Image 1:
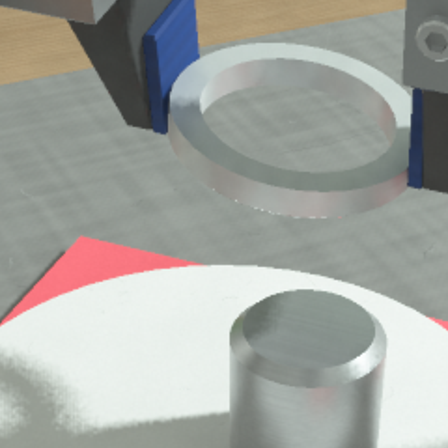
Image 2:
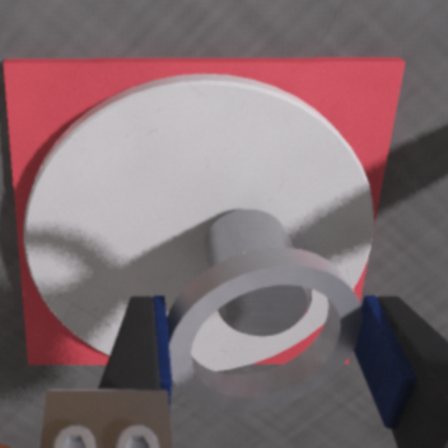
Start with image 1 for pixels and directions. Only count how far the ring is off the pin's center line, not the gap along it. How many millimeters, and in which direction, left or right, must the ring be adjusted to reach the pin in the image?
3 mm, right

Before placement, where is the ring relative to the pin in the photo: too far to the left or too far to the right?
It's too far to the left.

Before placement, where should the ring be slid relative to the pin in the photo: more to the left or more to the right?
It should be slid more to the right.

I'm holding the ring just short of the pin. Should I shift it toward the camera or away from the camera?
I should shift it toward the camera.

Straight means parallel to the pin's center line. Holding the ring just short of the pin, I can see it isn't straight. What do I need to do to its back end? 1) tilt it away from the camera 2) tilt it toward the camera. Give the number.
1

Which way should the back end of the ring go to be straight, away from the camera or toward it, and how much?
Away from the camera, 6 degrees.

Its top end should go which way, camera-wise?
Away from the camera.

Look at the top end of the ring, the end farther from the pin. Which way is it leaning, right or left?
Right
